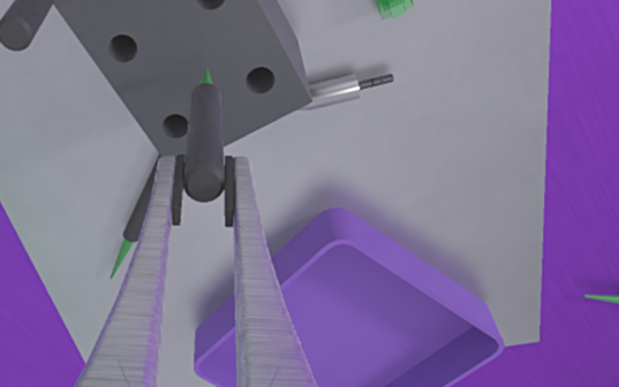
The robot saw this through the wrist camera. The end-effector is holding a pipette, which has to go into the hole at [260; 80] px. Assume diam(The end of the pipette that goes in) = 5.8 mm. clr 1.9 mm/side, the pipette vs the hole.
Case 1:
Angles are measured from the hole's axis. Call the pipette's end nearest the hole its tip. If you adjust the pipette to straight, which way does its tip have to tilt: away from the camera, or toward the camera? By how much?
Toward the camera, 9 degrees

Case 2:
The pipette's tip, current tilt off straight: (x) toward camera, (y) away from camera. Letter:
y

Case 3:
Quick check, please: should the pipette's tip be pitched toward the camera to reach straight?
Yes

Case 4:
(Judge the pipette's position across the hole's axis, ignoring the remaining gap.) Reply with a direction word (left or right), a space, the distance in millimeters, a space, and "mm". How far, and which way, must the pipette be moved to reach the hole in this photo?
right 17.3 mm

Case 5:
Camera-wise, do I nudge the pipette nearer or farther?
farther

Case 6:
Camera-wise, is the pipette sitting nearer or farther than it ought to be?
nearer

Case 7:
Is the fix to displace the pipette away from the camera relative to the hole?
Yes
